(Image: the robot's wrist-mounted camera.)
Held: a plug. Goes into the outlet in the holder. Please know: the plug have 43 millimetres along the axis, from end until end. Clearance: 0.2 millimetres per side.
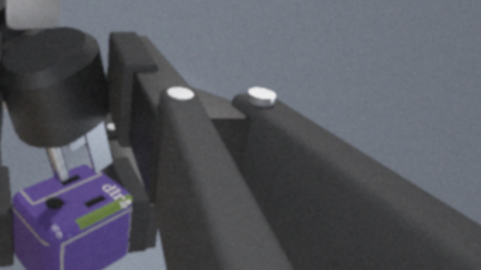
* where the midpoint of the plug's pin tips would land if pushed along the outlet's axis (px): (76, 196)
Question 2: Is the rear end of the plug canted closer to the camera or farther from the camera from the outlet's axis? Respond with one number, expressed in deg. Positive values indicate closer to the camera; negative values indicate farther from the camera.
11
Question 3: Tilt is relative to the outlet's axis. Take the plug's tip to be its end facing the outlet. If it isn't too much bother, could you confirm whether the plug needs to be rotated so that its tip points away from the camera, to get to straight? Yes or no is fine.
No
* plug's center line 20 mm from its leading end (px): (63, 115)
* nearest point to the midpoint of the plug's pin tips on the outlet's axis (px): (70, 164)
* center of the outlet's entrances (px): (69, 196)
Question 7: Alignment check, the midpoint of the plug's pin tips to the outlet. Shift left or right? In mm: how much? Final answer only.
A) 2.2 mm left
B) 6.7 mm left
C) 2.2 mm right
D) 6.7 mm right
A
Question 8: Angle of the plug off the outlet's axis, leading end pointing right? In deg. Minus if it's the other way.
13
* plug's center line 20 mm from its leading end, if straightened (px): (79, 107)
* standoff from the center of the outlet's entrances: 11.5 mm
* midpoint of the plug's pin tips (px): (77, 165)
